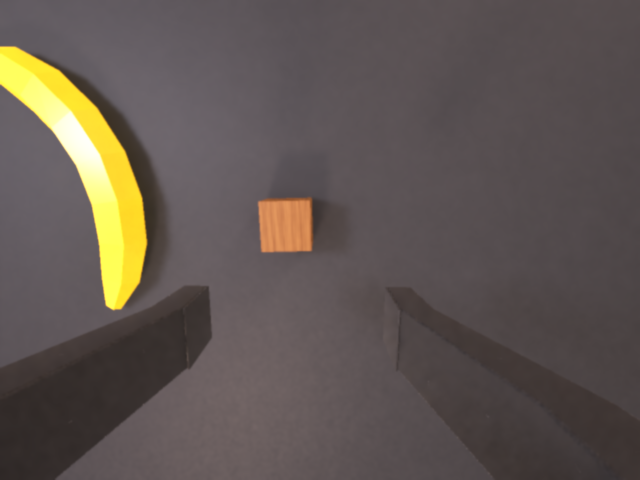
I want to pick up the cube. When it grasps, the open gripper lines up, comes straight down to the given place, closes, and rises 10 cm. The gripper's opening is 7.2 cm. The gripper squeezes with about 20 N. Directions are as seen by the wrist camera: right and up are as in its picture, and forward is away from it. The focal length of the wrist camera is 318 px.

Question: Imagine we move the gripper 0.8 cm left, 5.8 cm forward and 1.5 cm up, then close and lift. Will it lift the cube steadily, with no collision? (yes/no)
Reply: no

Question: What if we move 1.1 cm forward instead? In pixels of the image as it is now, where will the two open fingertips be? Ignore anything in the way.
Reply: (218, 306) and (379, 307)

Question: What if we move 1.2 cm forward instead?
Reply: (219, 306) and (378, 307)
